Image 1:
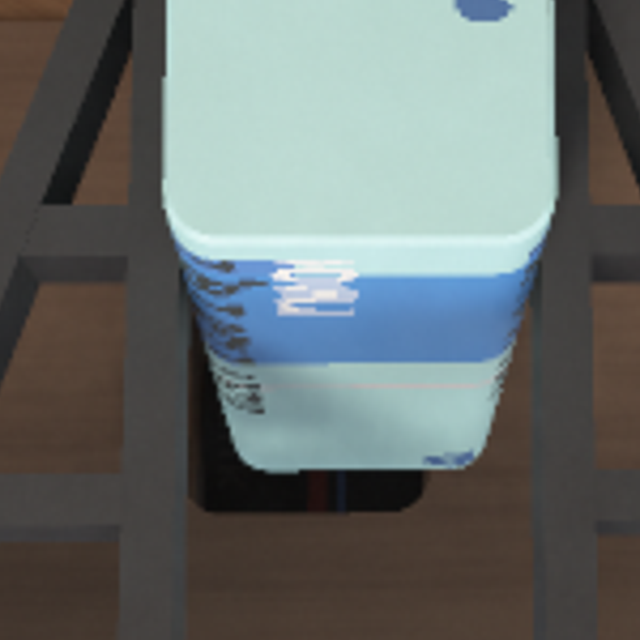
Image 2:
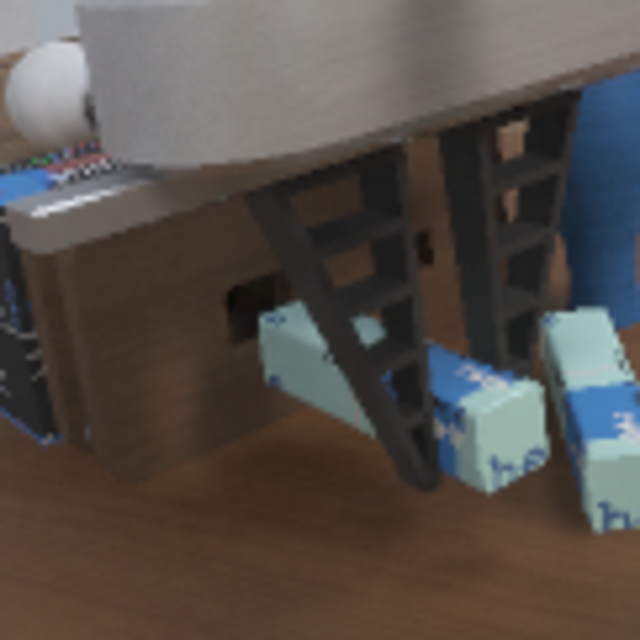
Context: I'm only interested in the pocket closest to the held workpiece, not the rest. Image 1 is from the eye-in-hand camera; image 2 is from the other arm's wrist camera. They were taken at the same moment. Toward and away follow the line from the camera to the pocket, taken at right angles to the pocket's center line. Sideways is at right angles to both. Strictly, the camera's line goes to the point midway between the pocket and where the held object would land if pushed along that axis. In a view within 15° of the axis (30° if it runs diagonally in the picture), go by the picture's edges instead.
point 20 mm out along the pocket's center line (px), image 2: (317, 338)
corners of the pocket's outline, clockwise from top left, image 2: (223, 290), (287, 266), (297, 335), (234, 361)
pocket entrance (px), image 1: (306, 390)
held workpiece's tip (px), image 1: (360, 345)
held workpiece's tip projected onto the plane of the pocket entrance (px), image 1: (360, 391)
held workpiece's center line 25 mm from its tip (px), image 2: (370, 374)
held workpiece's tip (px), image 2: (292, 339)
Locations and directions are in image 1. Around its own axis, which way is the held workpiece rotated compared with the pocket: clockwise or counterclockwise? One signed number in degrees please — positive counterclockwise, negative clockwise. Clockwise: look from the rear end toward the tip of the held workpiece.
0
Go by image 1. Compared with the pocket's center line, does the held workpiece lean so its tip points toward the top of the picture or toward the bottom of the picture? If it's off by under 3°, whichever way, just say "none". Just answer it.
none
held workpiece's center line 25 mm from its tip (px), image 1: (360, 257)
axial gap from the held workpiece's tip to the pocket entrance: 17 mm
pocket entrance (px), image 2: (261, 313)
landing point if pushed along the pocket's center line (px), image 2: (247, 319)
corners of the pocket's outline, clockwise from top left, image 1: (185, 271), (428, 270), (429, 512), (181, 514)
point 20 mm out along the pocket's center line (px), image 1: (300, 334)
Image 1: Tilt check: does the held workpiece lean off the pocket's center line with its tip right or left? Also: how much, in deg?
0°
